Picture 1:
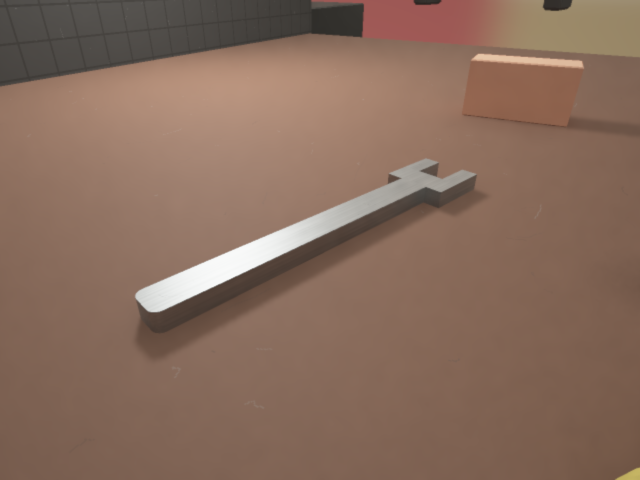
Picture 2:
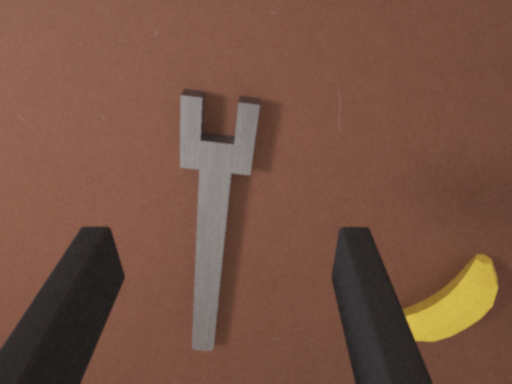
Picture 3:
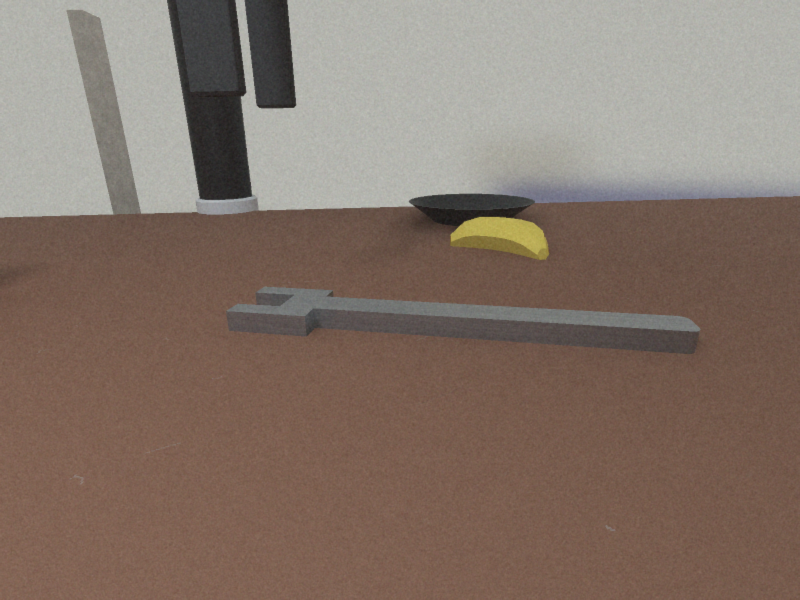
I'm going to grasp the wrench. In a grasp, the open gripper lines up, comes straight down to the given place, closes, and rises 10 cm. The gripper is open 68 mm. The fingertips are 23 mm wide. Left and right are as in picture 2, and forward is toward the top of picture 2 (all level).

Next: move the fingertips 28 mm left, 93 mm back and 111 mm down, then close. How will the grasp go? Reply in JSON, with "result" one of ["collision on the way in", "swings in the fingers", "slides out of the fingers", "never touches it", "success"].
{"result": "success"}
